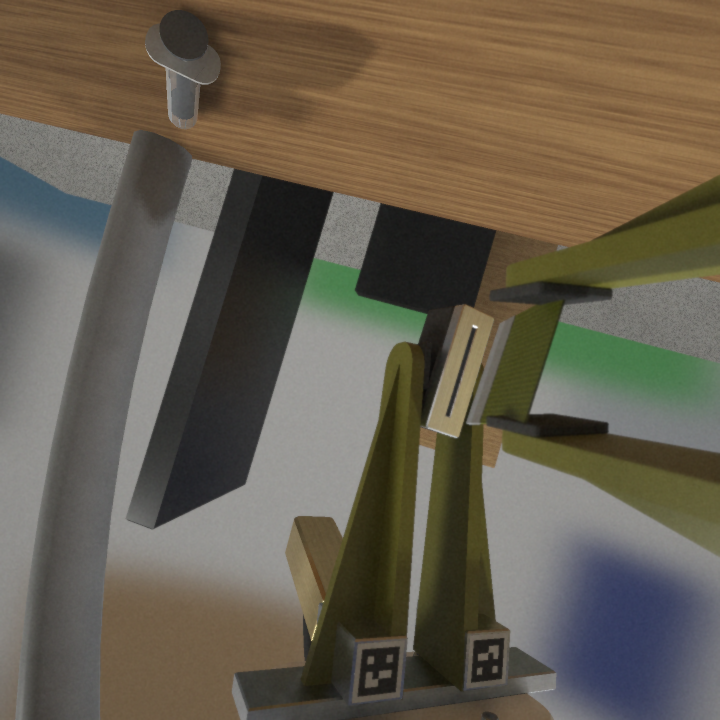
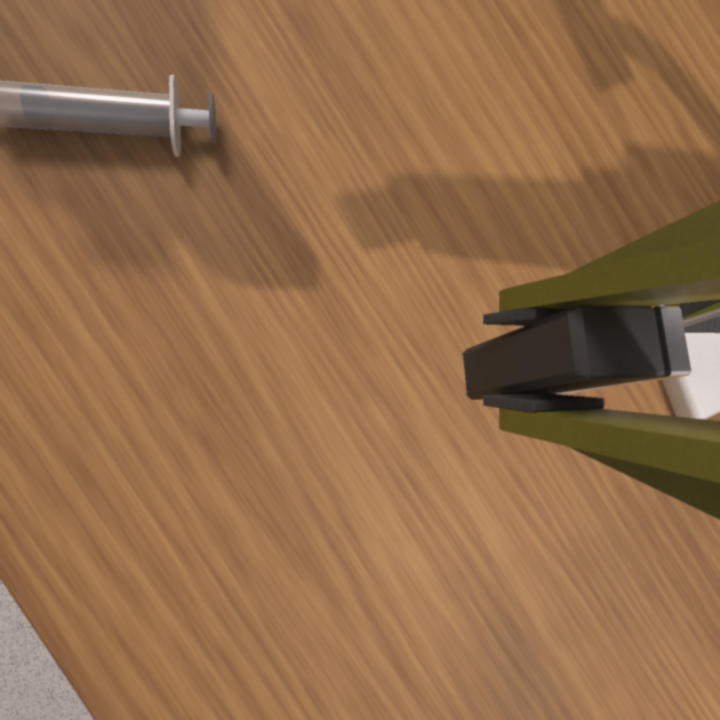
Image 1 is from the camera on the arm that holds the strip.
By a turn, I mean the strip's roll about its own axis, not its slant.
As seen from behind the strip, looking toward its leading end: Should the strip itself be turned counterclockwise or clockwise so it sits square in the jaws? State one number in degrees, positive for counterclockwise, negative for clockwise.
20.6
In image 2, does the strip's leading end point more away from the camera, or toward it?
toward
